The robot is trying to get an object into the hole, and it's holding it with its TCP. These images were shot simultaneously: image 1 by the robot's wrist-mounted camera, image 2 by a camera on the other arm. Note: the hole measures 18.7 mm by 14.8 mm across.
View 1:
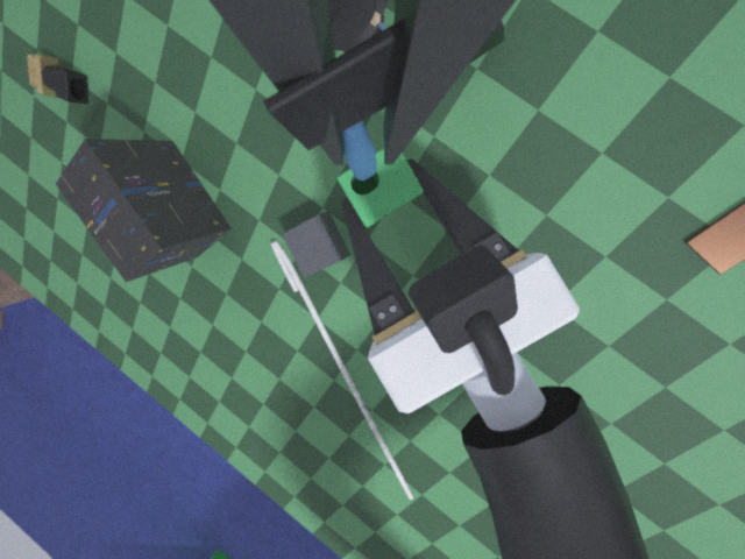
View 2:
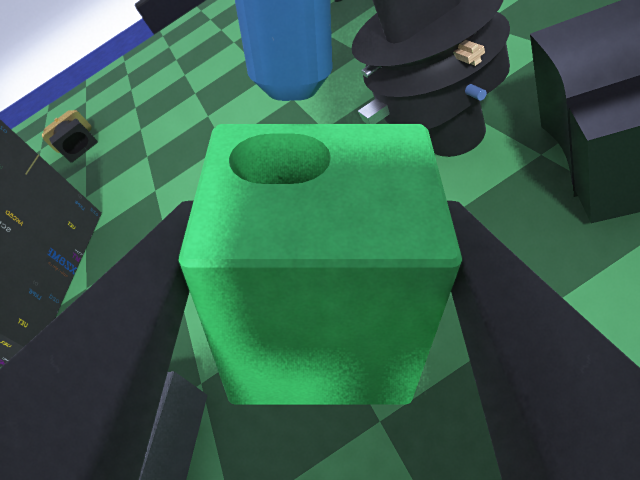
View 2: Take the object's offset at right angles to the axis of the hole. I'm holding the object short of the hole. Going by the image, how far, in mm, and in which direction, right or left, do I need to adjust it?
2.9 mm, left
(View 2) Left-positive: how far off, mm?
-2.9 mm
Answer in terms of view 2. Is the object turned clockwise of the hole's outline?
Yes.
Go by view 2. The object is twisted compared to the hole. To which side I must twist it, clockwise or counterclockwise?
Counterclockwise
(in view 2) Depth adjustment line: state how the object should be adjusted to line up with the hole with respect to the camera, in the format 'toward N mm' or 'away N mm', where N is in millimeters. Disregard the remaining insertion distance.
toward 3.9 mm
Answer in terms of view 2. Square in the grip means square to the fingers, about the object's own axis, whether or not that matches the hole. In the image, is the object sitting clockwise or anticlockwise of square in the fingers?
anticlockwise
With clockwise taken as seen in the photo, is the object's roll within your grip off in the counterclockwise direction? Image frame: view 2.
Yes
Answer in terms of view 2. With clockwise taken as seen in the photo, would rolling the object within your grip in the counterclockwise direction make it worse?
Yes
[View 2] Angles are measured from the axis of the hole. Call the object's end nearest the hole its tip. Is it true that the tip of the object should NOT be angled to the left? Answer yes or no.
no
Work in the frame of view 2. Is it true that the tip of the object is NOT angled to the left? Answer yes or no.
yes
